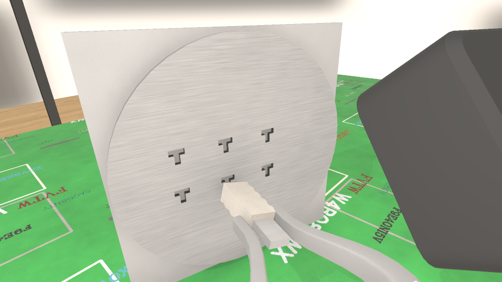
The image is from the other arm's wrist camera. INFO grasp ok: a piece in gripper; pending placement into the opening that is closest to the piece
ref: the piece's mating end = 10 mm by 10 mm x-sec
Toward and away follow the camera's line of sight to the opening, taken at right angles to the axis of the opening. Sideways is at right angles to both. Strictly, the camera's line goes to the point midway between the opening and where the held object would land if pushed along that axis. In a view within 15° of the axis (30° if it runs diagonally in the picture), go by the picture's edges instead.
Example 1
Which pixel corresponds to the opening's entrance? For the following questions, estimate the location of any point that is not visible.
[228, 182]
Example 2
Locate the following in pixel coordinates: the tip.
[228, 185]
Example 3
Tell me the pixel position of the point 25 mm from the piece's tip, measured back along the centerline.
[243, 202]
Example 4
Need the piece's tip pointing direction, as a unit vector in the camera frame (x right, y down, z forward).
[-0.49, -0.35, 0.80]
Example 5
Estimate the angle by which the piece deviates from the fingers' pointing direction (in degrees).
0.1°
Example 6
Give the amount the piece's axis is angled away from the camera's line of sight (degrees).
38.7°
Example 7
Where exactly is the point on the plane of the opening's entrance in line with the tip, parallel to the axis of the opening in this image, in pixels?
[228, 185]
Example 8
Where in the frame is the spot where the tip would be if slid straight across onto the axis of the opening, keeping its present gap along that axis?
[228, 182]
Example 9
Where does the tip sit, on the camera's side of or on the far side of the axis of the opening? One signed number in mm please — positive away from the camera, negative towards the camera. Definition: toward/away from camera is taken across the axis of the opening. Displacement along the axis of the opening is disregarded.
2.6
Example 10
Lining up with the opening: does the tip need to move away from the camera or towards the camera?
towards
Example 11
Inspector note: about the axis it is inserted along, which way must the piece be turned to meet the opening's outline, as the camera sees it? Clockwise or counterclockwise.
counterclockwise
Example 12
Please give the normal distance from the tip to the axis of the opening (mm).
2.8 mm
